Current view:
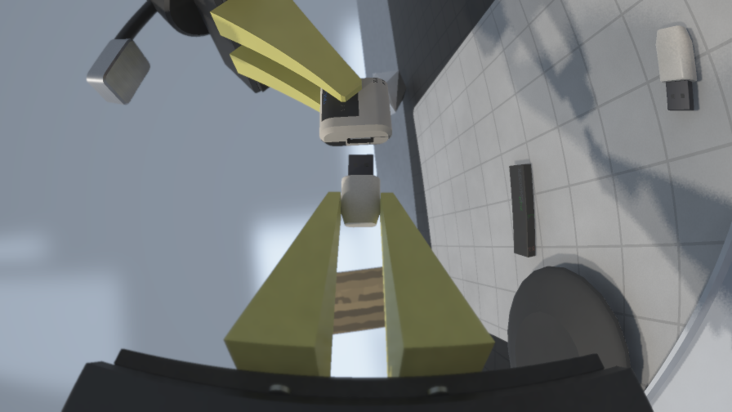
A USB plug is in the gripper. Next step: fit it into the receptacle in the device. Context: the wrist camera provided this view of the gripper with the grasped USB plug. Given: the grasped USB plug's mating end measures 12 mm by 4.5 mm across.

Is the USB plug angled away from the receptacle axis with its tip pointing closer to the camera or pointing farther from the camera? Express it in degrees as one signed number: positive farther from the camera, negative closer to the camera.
0
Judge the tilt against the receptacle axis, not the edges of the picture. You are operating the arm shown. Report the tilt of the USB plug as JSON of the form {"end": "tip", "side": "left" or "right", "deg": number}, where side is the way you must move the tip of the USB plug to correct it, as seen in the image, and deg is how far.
{"end": "tip", "side": "left", "deg": 3}
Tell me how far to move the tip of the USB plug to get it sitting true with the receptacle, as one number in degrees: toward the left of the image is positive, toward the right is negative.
3°
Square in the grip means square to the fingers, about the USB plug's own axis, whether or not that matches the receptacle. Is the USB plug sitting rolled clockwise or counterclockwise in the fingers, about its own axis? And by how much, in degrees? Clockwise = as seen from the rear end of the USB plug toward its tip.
Counterclockwise, 3°
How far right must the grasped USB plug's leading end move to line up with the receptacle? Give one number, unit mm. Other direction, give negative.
0
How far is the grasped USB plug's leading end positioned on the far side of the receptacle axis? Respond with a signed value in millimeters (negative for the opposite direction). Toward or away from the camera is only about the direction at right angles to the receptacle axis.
4
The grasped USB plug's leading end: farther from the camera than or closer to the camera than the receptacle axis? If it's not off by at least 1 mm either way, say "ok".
Farther
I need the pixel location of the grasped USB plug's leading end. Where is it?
[361, 156]
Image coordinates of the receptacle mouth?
[360, 140]
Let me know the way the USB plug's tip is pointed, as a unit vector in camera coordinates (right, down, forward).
[0.01, -0.95, 0.32]
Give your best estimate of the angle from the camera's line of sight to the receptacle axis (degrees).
60°
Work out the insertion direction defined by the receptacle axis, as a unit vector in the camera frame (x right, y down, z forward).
[-0.05, -0.95, 0.32]
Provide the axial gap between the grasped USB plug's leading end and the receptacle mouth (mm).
7 mm
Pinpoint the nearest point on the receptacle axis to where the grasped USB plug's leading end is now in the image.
[360, 152]
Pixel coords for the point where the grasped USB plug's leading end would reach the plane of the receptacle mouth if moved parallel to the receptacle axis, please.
[360, 144]
